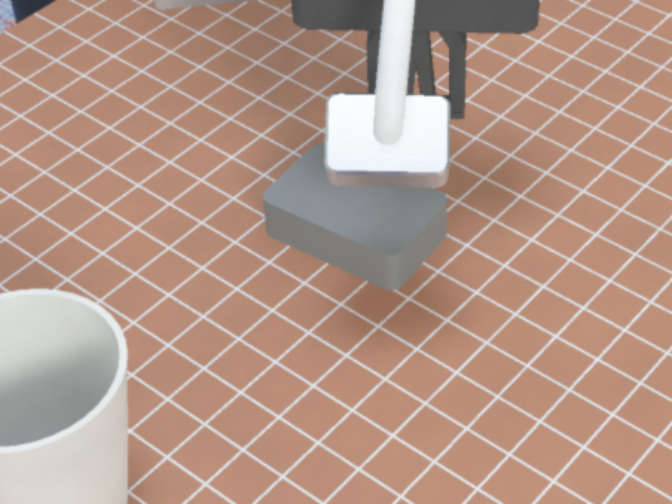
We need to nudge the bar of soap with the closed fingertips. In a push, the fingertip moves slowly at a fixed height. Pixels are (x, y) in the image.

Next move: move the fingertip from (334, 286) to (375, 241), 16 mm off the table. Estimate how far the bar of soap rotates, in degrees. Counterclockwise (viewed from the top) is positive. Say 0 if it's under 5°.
20
